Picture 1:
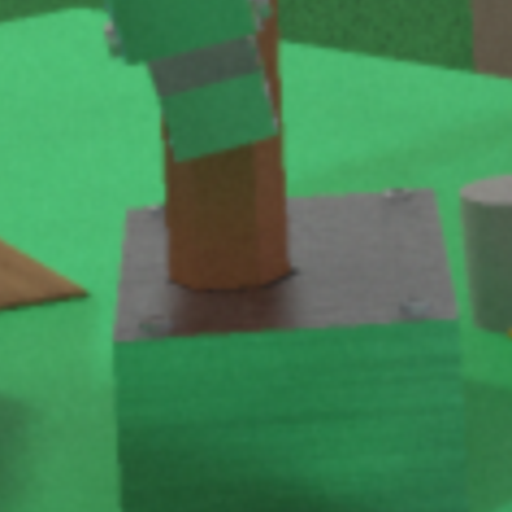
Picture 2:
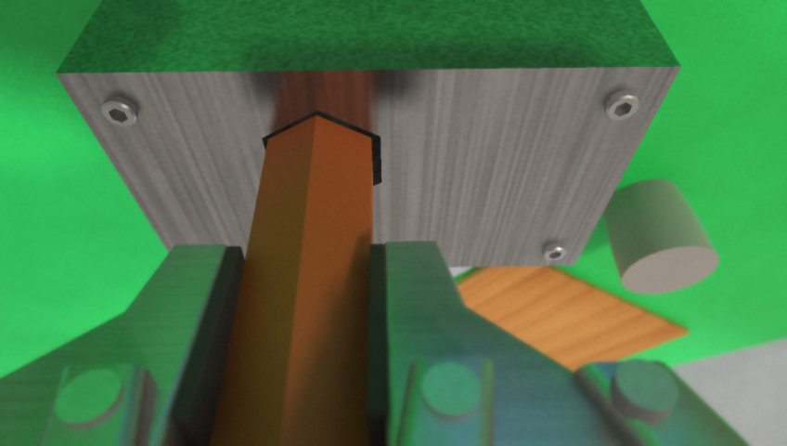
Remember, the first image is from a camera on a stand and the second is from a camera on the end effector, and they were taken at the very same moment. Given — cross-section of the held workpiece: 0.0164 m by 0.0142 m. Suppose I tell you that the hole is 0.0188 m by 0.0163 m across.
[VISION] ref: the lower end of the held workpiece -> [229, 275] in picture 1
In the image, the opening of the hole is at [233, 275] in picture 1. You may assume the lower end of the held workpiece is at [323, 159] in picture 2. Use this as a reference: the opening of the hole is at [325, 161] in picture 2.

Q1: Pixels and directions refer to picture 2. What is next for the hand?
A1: It's lined up and straight, so slide it straight in.
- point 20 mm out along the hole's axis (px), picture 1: [226, 129]
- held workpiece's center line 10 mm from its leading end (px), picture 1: [225, 202]
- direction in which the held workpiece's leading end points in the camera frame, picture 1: [0.04, 1.00, 0.08]
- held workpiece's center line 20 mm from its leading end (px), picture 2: [312, 279]
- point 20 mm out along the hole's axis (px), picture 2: [314, 280]
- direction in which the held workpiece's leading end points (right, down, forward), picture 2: [-0.02, -0.79, 0.61]
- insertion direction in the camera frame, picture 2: [-0.02, -0.79, 0.61]
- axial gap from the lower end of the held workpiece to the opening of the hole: 0.2 mm
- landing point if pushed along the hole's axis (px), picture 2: [323, 158]
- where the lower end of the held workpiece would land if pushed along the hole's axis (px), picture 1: [229, 276]
